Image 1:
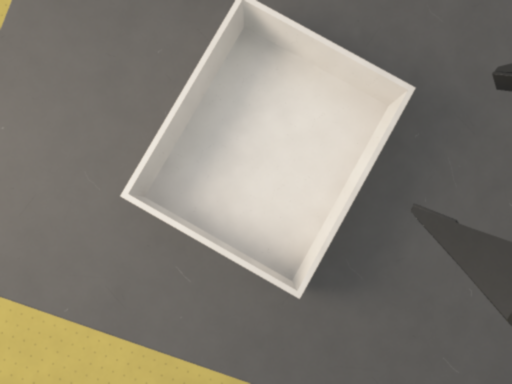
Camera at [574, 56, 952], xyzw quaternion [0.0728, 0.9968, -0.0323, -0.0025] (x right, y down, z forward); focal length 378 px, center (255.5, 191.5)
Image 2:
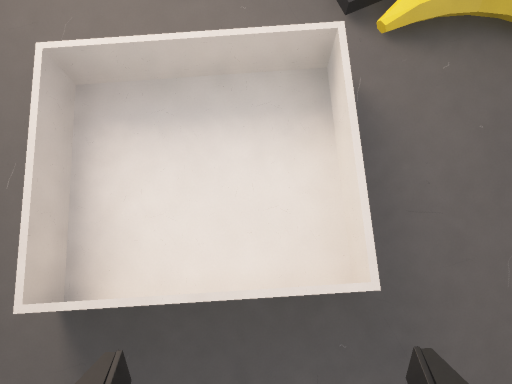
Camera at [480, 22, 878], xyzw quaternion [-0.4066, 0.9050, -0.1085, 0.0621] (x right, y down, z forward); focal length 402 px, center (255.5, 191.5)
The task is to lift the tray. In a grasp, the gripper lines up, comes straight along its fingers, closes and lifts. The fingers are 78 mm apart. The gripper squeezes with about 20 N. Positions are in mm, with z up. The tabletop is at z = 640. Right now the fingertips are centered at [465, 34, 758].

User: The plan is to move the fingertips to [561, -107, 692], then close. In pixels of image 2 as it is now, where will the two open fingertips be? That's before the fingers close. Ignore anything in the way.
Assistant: [271, 13] and [418, 9]

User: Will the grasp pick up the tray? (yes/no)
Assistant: no

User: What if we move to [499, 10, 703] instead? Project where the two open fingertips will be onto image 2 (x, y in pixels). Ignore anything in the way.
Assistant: [168, 241] and [346, 238]

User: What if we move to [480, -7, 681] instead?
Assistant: [230, 254] and [391, 251]

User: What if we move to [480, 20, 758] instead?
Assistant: [136, 288] and [405, 284]

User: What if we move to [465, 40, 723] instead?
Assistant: [147, 359] and [364, 357]
